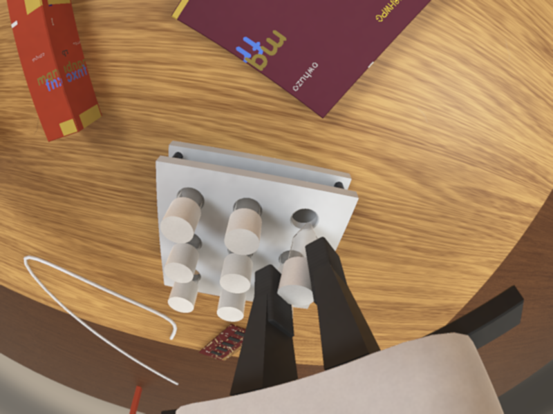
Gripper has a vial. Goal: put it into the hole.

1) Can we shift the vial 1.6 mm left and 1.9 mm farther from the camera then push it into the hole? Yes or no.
No. That move goes the wrong way. Swing the vial's rear end 10.1° right and 3.3° closer to the camera, pivoting on its tip. Shift the vial 1.6 mm left and 1.9 mm closer to the camera. Then push it straight in.
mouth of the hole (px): [304, 220]
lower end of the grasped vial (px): [308, 225]
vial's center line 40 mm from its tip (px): [296, 293]
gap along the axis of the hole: 2.0 mm
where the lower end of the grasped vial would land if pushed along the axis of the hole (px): [308, 222]
